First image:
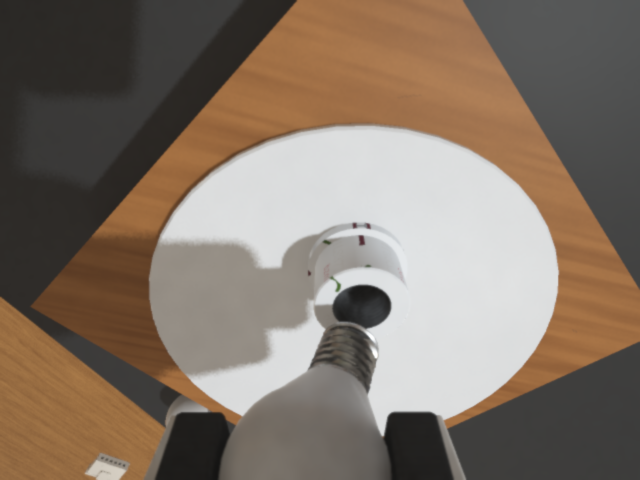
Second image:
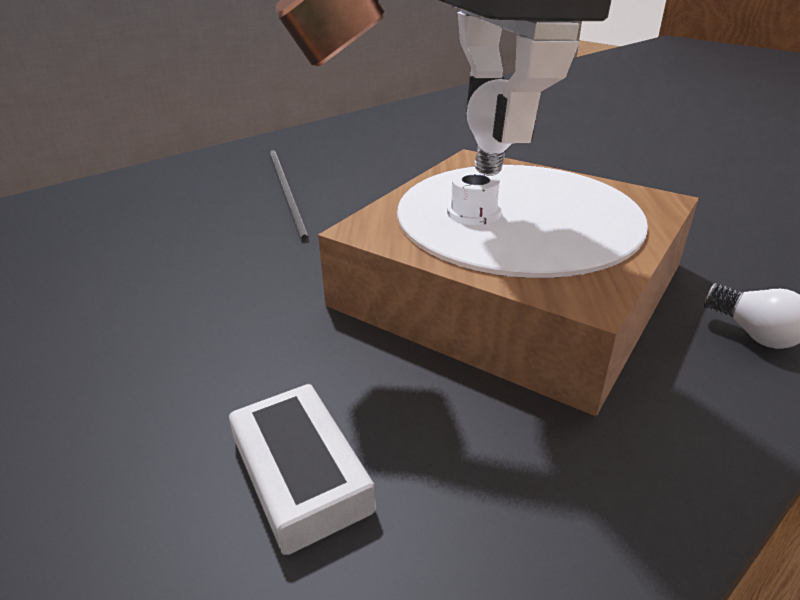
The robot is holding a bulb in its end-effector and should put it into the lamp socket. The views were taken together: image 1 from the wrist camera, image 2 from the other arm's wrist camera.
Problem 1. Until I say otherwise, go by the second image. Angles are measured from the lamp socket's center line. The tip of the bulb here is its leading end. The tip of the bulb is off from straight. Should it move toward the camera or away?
toward
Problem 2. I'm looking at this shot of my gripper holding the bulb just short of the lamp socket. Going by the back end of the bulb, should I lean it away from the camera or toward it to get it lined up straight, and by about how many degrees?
Away from the camera, 16.8°
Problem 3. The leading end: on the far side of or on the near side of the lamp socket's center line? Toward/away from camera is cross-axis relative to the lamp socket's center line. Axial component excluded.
near side
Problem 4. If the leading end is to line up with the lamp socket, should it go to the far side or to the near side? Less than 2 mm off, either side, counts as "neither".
neither
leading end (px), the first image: (350, 343)
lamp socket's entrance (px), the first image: (361, 307)
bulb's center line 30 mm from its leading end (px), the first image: (307, 467)
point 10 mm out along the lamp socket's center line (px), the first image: (365, 338)
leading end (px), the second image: (488, 167)
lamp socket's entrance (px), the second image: (475, 179)
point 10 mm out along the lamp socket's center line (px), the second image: (477, 160)
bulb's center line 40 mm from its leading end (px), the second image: (501, 94)
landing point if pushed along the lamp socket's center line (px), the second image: (487, 180)
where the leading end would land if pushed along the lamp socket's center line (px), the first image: (349, 322)
